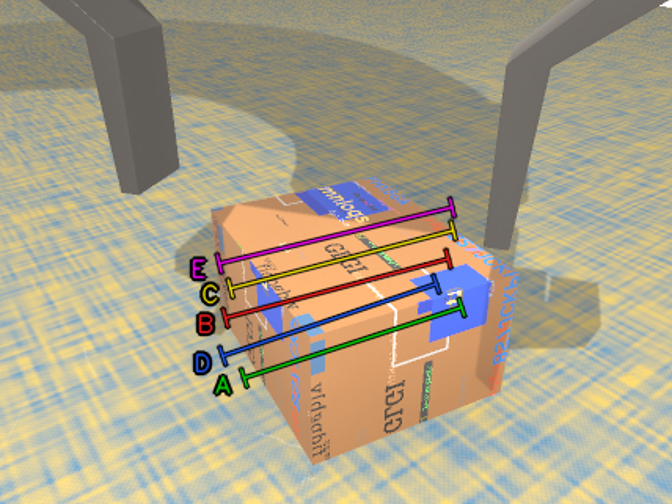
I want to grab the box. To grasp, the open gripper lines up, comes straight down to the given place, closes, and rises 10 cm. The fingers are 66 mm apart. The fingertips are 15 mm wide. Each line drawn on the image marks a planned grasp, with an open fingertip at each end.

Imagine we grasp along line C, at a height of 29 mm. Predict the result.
It's held firmly, and lifts cleanly.
